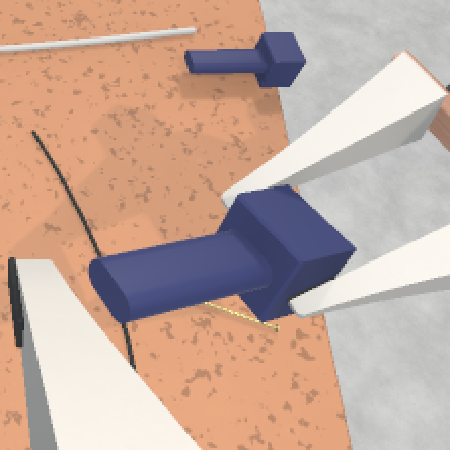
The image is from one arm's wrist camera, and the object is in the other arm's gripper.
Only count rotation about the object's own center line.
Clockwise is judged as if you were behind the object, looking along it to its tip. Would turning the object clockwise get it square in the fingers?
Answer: no

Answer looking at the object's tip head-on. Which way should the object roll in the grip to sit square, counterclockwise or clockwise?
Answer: clockwise

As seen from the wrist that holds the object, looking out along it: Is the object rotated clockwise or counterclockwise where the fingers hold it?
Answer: clockwise
